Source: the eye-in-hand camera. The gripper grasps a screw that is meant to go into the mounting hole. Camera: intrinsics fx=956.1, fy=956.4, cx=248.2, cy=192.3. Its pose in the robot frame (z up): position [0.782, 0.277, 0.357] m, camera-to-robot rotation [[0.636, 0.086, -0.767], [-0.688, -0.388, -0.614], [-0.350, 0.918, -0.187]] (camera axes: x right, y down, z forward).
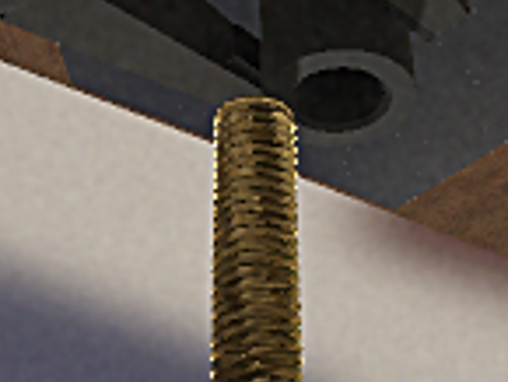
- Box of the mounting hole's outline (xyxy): [292, 72, 385, 128]
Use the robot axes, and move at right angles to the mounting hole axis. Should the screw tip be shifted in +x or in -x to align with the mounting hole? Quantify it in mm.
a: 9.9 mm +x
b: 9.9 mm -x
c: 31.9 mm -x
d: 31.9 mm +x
a
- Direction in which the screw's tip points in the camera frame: [0.00, -0.84, 0.54]
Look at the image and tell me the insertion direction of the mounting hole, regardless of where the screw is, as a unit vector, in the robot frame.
[-0.48, 0.00, -0.87]
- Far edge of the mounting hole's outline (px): (337, 128)
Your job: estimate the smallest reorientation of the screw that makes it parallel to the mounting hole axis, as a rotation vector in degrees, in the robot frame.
[0, 0, 0]
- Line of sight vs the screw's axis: 53°
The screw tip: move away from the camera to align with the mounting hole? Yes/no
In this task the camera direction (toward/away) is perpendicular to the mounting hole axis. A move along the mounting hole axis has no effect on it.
No
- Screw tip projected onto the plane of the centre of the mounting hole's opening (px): (254, 116)
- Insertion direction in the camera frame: [0.00, -0.84, 0.54]
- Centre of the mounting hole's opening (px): (338, 101)
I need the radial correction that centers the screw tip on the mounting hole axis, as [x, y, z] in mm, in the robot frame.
[9.9, -5.7, -5.5]
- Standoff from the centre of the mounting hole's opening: 0.2 mm
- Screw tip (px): (254, 117)
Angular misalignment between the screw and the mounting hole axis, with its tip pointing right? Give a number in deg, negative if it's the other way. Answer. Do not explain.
0
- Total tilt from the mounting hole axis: 0°
